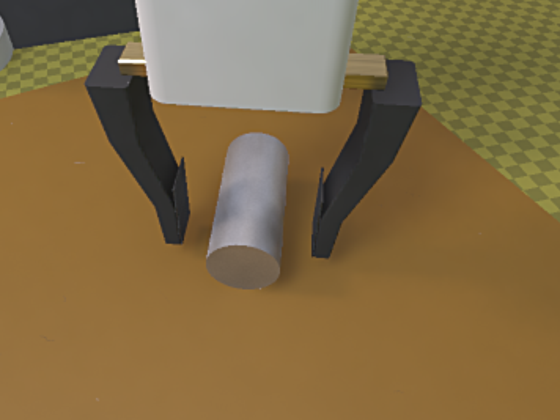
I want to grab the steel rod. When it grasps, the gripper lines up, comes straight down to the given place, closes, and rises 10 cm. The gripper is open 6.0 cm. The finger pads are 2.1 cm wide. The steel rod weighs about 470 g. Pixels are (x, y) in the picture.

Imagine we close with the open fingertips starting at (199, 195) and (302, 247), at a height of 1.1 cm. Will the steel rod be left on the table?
No
